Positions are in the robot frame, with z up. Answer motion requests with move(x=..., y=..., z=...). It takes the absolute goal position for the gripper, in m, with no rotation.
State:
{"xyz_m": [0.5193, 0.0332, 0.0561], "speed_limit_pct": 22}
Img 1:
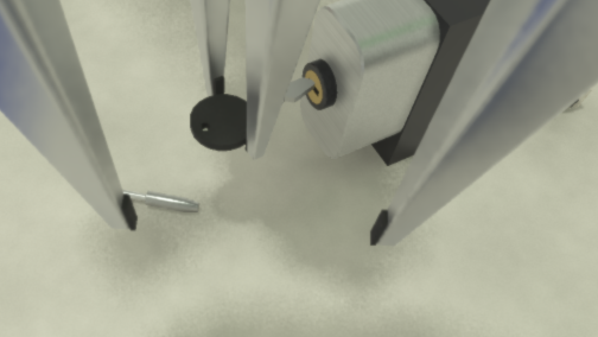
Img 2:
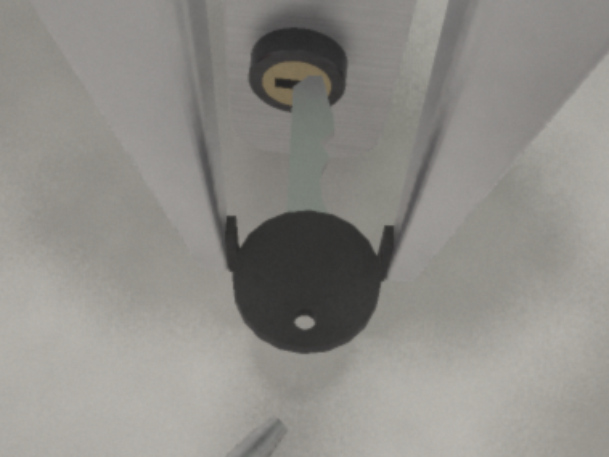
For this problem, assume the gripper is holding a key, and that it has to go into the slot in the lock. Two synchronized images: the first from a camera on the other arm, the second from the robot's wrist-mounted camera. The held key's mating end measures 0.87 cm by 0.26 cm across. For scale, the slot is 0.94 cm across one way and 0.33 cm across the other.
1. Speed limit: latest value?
22%
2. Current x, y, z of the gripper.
[0.5193, 0.0332, 0.0561]
